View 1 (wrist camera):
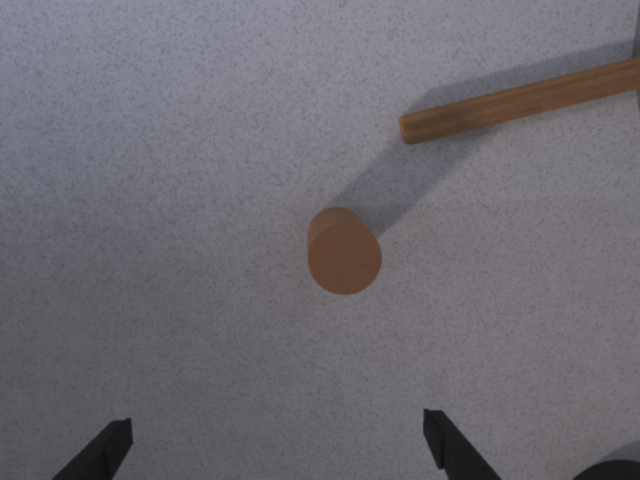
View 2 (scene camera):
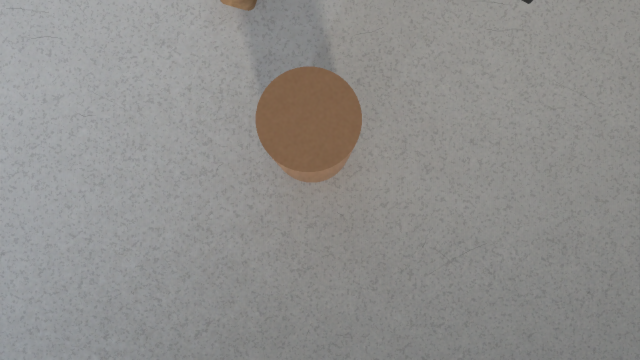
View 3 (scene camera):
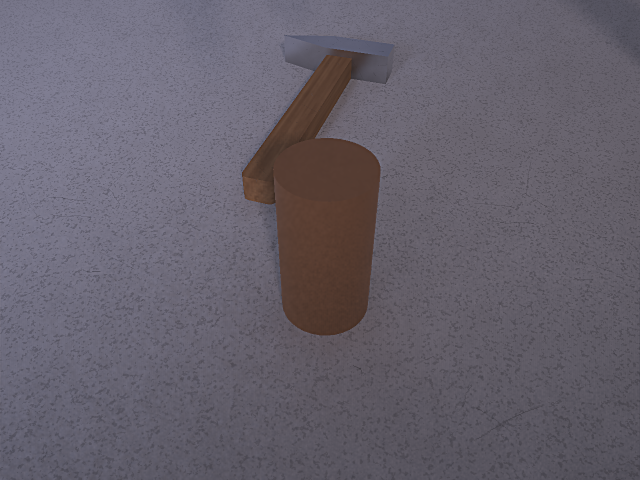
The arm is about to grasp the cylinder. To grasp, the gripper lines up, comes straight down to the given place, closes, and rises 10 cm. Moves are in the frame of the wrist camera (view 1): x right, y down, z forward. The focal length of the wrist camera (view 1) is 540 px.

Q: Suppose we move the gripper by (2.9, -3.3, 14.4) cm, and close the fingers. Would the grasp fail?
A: Yes.

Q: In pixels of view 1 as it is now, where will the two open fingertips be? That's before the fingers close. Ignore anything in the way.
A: (269, 284) and (425, 280)

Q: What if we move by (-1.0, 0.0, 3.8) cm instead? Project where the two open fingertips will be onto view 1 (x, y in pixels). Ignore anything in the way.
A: (141, 394) and (377, 387)

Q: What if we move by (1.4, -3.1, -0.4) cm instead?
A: (175, 333) and (471, 324)

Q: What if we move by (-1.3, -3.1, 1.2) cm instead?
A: (105, 323) and (376, 315)

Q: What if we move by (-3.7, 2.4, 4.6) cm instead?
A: (80, 449) and (309, 442)
